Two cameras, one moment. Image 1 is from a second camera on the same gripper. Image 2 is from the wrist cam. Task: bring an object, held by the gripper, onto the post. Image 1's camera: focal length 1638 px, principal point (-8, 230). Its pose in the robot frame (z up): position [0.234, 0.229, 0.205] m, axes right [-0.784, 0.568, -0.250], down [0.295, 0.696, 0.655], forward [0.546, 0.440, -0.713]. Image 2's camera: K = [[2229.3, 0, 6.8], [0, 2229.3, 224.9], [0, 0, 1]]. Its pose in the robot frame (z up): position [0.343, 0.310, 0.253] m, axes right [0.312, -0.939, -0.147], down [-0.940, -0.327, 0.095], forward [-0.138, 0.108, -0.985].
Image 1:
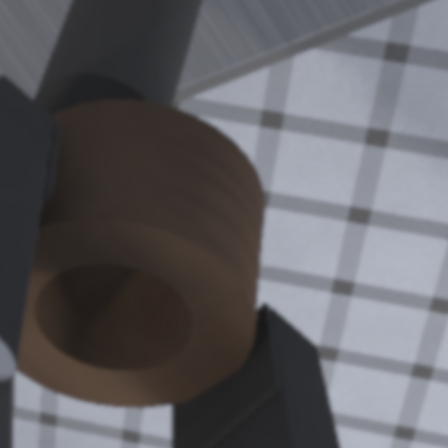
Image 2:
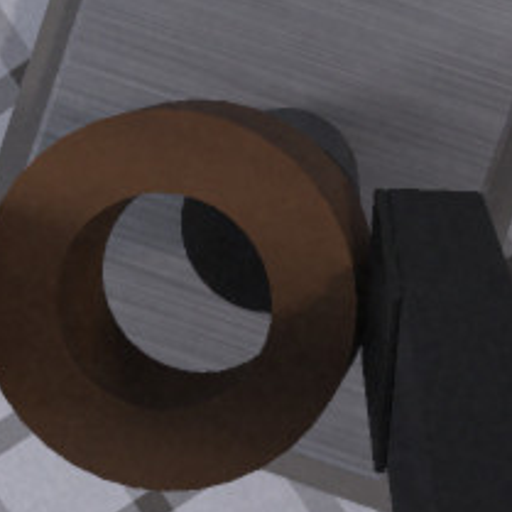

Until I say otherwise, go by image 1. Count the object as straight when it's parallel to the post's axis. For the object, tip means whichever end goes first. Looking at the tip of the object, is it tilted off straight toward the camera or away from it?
Toward
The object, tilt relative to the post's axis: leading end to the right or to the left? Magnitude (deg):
left, 5°
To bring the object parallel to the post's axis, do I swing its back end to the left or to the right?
left
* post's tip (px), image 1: (95, 129)
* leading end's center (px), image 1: (133, 197)
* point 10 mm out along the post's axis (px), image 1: (76, 184)
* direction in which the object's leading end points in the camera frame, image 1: [0.17, -0.71, 0.69]
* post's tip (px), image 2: (271, 223)
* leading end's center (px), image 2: (200, 273)
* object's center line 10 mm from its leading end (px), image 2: (179, 288)
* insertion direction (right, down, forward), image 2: [0.15, -0.10, 0.98]
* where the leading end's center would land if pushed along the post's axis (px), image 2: (207, 260)
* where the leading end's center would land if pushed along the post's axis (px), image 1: (149, 141)
